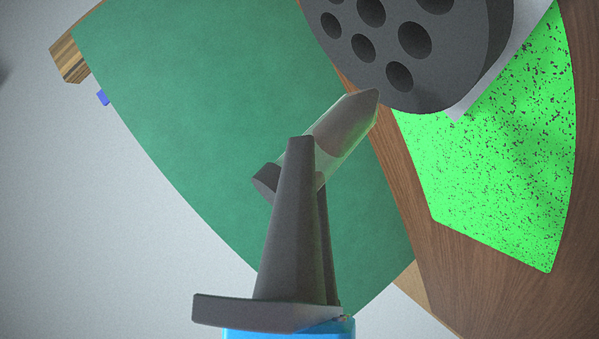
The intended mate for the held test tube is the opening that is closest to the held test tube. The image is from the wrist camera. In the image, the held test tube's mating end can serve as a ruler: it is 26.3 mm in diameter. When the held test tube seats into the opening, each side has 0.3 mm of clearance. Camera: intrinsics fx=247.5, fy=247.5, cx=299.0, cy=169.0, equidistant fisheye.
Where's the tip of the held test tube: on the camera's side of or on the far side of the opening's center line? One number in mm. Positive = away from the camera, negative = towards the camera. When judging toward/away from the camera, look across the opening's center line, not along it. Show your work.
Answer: Tip at (376, 91), opening at (399, 77)
Gap along the axis ≈ 31.7 mm
Pushed straight in, it lands at (403, 71)
Its miss has a component of 7.1 px towards the camera
Scale that way ≈ 0.86 px/mm
Offset = 7.1 / 0.86 = 8.3 mm
Final answer: -8.3
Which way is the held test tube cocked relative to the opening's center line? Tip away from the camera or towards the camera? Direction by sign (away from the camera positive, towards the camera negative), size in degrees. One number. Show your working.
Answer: If it were straight, the held test tube would be seen about 55° from end-on
It's seen about 45° from end-on
Its back end leans 55 - 45 = 10° towards the camera, so its tip points away from the camera
Final answer: 10
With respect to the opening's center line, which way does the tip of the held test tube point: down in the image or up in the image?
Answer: Up
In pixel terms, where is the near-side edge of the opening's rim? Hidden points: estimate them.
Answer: (408, 70)
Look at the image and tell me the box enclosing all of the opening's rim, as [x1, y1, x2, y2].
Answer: [385, 61, 413, 92]
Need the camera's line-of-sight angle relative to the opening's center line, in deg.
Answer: 49 deg
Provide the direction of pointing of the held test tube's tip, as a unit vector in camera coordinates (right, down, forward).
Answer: [0.65, -0.69, 0.33]
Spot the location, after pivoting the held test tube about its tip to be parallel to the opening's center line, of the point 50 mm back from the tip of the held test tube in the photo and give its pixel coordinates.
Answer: (319, 132)
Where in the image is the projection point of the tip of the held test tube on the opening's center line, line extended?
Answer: (372, 96)
